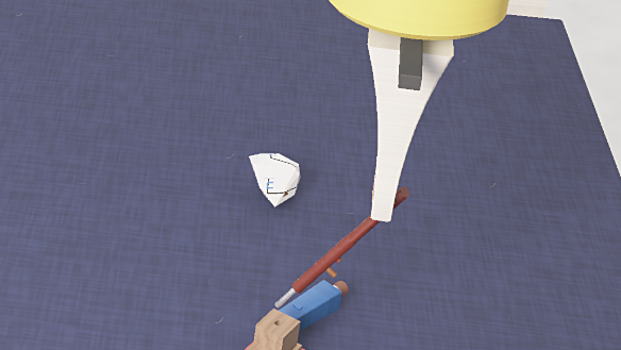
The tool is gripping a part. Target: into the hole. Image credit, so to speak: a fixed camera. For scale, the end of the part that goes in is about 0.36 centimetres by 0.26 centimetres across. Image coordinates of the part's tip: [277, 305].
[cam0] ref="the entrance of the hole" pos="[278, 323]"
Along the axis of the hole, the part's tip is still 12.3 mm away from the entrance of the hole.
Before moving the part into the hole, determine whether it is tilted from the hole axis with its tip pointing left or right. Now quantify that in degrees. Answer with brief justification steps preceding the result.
Tip at [277, 305]
50 mm back along its center line: [348, 241]
If it were straight, that would be at [290, 218]
The difference has a component of 61.9 px right
At about 2.23 px/mm, that's 61.9 / 2.23 = 27.8 mm
Its tail end leans asin(27.8 / 50) = 34° that way, so its tip points left
Answer: 34° left

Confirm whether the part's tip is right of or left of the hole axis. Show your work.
Tip at [277, 305], hole at [278, 323]
Gap along the axis ≈ 12.3 mm
Pushed straight in, it lands at [274, 325]
Its miss has a component of 3.7 px left
Scale that way ≈ 2.12 px/mm
Offset = 3.7 / 2.12 = 1.7 mm
Answer: Left

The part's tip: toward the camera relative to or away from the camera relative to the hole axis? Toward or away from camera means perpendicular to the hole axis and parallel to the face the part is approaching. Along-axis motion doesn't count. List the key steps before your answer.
Tip at [277, 305], hole at [278, 323]
Gap along the axis ≈ 12.3 mm
Pushed straight in, it lands at [274, 325]
Its miss has a component of 3.3 px toward the camera
Scale that way ≈ 1.33 px/mm
Offset = 3.3 / 1.33 = 2.5 mm
Answer: Toward

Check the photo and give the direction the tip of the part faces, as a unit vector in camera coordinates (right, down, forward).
[-0.59, 0.66, 0.47]

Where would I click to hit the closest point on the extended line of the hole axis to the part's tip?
[281, 302]

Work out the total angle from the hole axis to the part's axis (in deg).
34
